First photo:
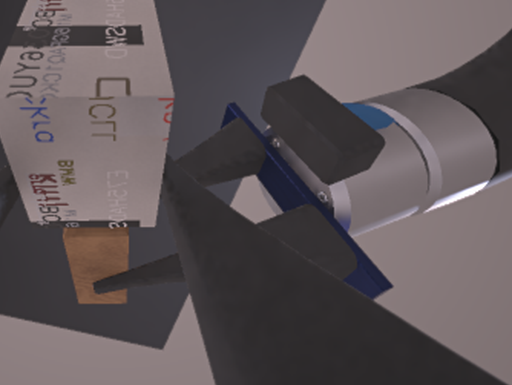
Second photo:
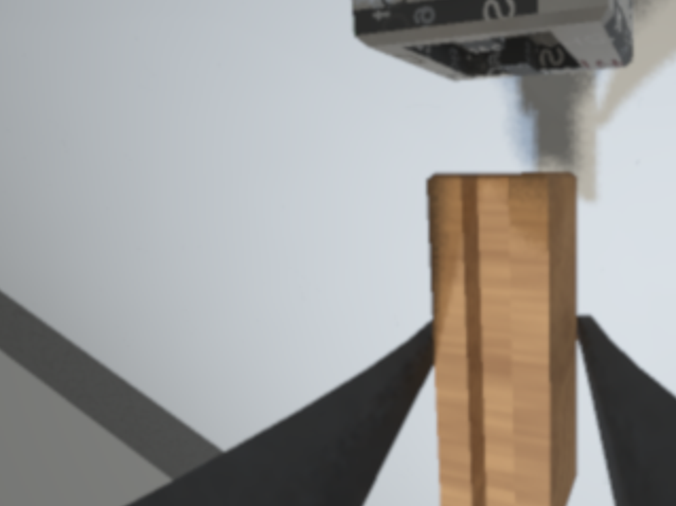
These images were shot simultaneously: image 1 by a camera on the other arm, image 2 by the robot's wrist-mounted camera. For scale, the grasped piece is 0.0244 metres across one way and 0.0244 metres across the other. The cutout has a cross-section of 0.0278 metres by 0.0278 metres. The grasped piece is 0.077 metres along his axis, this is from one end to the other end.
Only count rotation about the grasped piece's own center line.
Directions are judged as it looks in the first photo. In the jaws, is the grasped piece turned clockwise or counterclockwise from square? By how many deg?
Clockwise, 17°

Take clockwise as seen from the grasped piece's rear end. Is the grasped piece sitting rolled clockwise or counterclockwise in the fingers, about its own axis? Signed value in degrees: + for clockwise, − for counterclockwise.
-17
